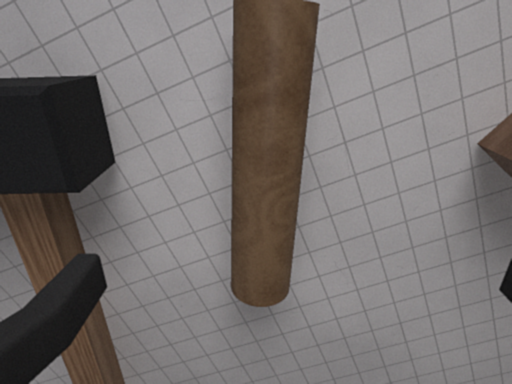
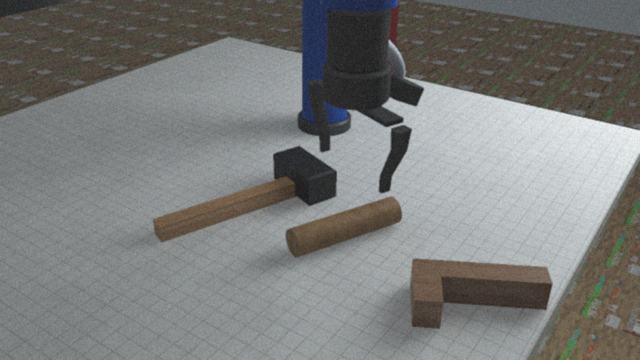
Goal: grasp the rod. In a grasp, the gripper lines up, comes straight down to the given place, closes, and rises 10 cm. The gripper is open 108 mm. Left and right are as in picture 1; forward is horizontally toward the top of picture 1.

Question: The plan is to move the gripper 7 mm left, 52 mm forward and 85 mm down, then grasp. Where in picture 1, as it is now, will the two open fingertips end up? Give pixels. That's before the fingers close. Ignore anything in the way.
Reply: [149, 53] and [395, 52]

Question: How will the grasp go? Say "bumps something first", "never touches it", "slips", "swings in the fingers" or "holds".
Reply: holds

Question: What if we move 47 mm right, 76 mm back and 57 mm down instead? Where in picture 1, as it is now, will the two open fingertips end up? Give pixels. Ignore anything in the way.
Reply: [267, 318] and [475, 320]

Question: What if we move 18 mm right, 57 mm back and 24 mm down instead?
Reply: [200, 346] and [465, 349]
